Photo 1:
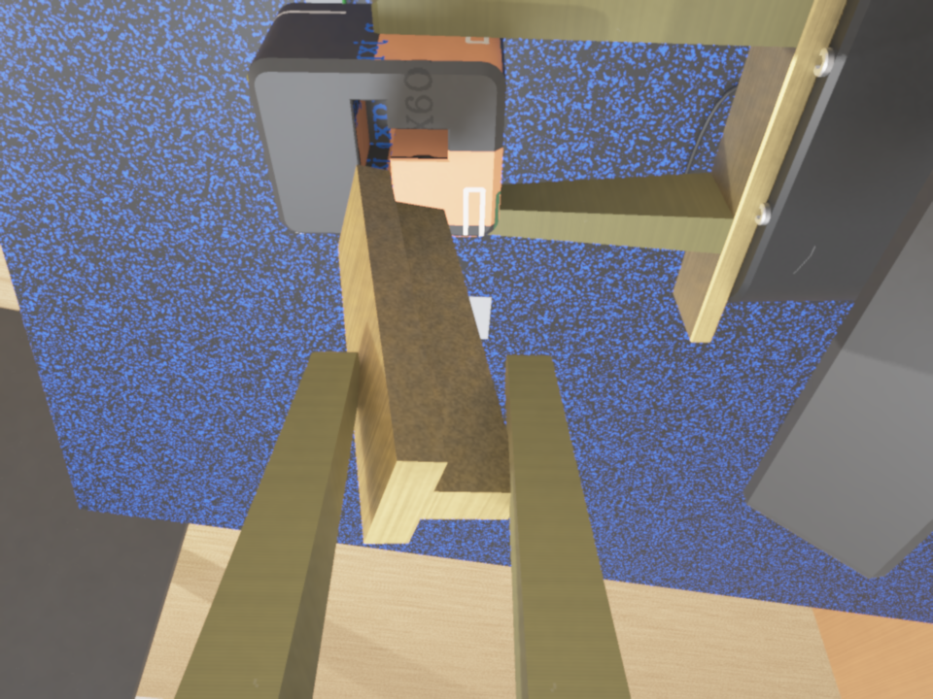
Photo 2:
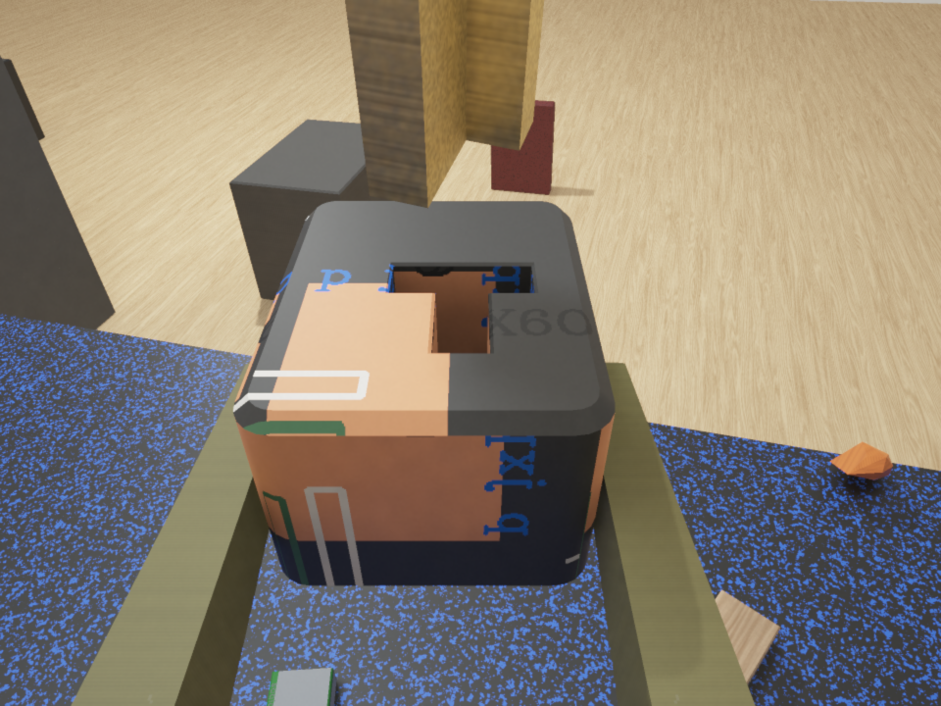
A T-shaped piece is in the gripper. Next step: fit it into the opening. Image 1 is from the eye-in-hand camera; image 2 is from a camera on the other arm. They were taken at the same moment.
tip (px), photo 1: [394, 215]
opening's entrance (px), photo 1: [402, 145]
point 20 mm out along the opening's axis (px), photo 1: [393, 206]
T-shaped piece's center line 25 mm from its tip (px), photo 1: [412, 310]
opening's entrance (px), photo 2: [461, 303]
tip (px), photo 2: [429, 150]
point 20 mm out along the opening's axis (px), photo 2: [459, 135]
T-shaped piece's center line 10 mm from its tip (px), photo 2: [425, 52]
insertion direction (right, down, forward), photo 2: [0.00, 0.77, 0.64]
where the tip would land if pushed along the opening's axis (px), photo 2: [435, 302]
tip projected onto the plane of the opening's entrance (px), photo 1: [402, 159]

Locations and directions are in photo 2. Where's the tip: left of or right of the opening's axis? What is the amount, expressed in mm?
3 mm left

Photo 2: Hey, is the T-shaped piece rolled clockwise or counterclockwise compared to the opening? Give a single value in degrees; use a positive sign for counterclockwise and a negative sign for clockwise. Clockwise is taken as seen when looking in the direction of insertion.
-17

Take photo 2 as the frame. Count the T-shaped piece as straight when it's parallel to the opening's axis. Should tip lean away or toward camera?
toward

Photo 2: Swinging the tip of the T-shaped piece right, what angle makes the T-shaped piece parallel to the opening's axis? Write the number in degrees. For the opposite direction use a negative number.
0
